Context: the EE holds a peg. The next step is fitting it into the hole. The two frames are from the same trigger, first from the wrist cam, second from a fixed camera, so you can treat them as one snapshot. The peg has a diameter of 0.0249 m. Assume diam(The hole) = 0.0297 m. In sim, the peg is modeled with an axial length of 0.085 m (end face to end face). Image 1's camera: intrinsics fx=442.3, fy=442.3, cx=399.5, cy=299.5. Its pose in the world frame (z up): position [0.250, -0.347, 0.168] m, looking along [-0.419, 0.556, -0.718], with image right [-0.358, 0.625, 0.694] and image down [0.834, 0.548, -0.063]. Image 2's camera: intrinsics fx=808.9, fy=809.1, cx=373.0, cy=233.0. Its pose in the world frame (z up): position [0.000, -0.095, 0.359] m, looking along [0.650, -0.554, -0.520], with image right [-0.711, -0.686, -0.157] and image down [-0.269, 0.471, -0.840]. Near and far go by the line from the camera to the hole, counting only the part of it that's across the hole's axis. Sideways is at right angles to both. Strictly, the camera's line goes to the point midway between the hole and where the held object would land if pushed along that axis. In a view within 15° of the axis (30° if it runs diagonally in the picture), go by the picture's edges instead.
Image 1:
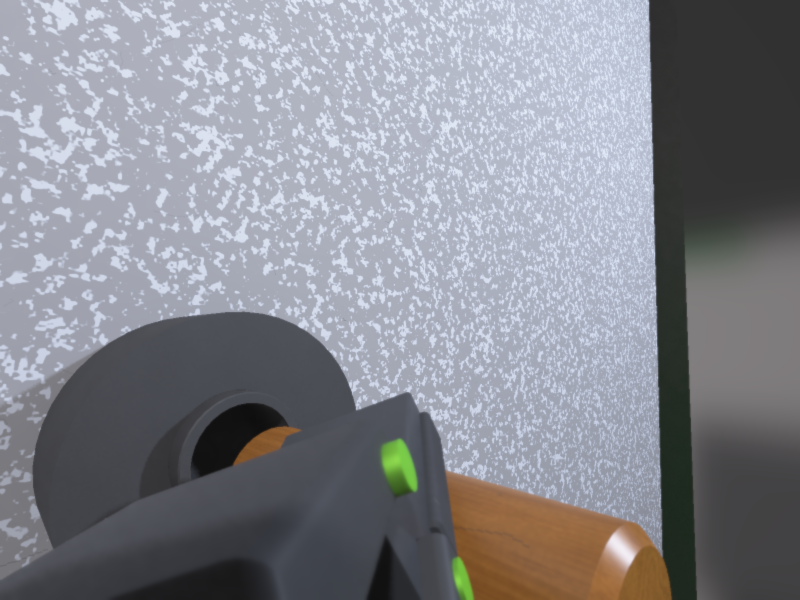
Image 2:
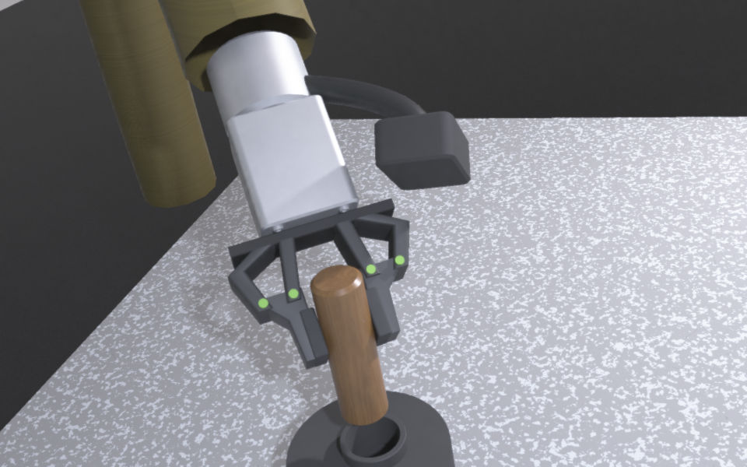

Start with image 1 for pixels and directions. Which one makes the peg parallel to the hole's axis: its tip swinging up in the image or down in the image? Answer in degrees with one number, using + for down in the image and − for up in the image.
0
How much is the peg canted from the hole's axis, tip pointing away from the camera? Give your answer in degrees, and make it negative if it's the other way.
0
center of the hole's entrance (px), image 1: [246, 456]
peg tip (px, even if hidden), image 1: [273, 476]
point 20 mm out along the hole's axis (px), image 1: [281, 472]
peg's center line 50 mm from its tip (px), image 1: [417, 543]
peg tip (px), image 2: [365, 410]
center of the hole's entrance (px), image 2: [372, 436]
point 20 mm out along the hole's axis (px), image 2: [366, 408]
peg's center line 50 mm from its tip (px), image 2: [348, 335]
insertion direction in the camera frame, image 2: [0.16, 0.84, 0.52]
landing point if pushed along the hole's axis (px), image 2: [370, 434]
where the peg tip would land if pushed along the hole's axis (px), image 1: [242, 462]
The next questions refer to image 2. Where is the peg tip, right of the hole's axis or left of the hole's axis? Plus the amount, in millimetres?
left, 1 mm
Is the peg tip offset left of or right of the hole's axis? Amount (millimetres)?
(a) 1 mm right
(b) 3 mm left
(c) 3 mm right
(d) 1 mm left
d
